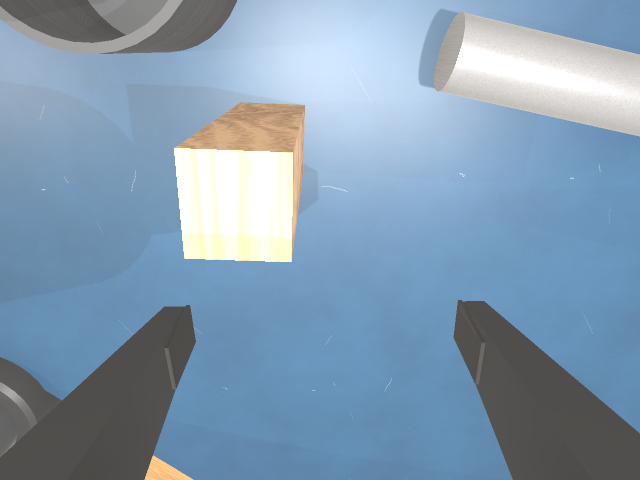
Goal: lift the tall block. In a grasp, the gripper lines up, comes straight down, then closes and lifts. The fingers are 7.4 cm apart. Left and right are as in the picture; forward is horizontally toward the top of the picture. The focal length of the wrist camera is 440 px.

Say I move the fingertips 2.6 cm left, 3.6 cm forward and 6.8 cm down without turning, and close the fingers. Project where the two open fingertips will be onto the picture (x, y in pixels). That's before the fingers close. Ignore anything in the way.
(161, 146) and (350, 142)

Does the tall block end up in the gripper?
Yes
